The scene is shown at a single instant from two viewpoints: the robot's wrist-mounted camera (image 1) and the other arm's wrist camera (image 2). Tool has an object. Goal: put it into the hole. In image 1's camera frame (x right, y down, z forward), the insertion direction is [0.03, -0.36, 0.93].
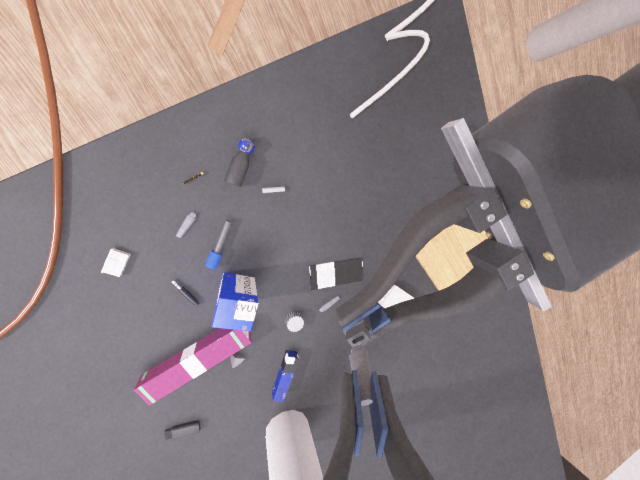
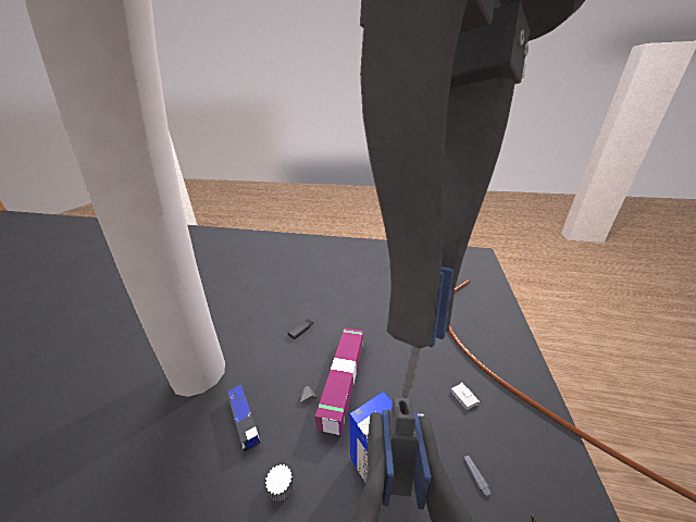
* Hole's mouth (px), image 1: (358, 339)
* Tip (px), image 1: (357, 347)
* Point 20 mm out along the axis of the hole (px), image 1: (362, 369)
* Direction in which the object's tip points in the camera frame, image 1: [0.04, -0.27, 0.96]
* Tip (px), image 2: (405, 393)
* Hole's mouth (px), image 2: (403, 407)
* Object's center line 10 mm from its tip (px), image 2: (410, 370)
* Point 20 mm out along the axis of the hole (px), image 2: (409, 358)
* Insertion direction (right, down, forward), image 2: [-0.07, 0.98, 0.18]
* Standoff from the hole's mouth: 0.49 cm
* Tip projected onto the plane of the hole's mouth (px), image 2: (403, 405)
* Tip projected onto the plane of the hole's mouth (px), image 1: (356, 340)
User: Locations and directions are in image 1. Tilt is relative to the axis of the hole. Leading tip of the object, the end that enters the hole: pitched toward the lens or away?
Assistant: Away
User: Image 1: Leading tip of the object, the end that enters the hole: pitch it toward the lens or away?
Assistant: Toward the lens
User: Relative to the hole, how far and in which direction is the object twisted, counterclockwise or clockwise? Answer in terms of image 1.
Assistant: It's twisted 15° clockwise.
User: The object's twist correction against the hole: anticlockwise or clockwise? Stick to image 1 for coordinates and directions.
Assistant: The twist correction is anticlockwise.
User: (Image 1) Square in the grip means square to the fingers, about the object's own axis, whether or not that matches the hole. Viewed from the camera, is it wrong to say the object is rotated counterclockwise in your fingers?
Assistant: No
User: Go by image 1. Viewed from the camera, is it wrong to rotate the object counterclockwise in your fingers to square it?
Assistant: Yes
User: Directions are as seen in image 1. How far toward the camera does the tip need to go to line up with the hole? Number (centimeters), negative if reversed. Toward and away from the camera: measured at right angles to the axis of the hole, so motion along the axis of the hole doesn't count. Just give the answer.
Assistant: 0.03
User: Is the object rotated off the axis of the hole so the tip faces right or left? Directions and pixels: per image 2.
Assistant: Left
